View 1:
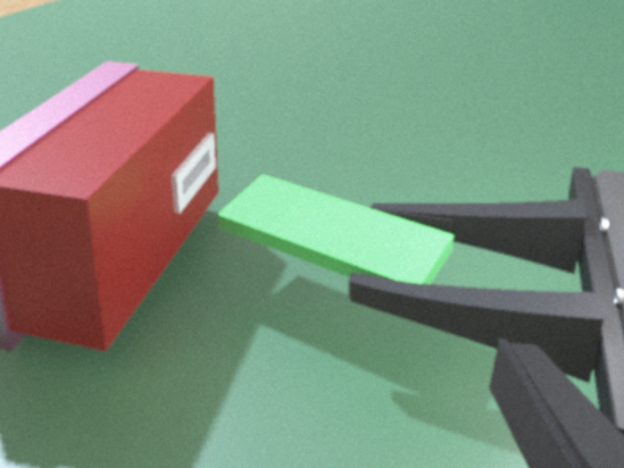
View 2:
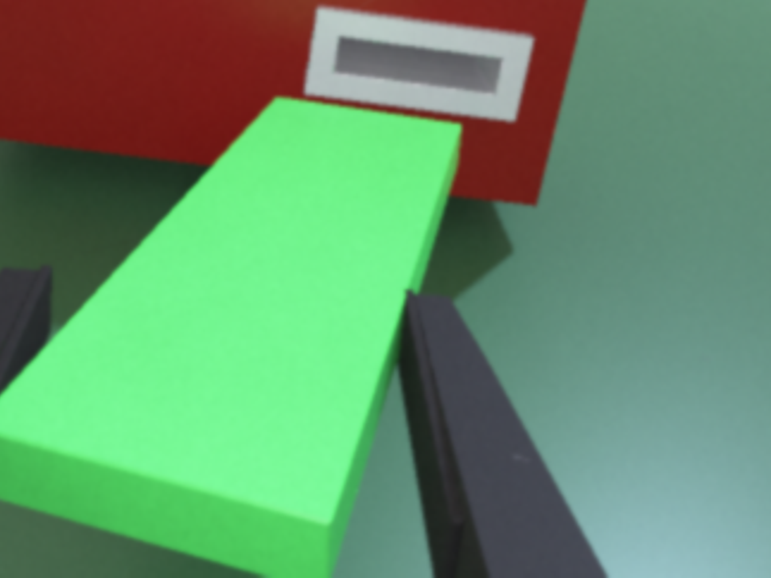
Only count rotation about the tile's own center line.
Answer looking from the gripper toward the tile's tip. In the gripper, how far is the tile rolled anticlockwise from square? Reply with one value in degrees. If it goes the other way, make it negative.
2

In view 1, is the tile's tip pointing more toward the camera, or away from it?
Away

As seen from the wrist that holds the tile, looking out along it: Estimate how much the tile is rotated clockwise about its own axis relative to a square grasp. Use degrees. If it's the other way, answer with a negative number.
-2
